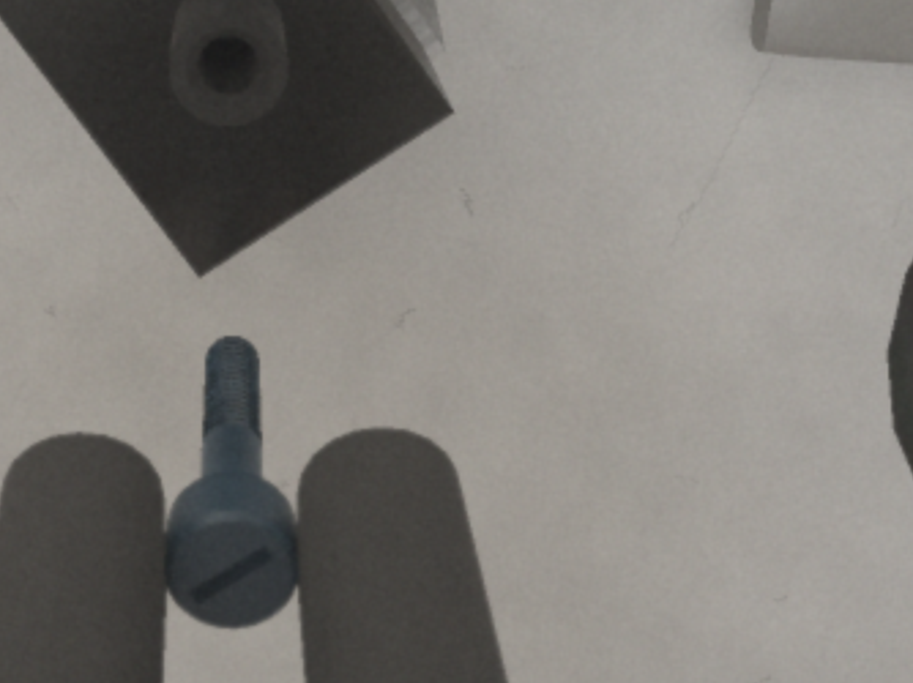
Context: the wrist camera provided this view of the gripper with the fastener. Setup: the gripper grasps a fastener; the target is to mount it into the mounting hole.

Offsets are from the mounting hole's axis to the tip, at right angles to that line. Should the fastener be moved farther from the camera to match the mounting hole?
No
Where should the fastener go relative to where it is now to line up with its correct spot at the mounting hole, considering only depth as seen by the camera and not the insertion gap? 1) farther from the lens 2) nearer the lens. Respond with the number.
2
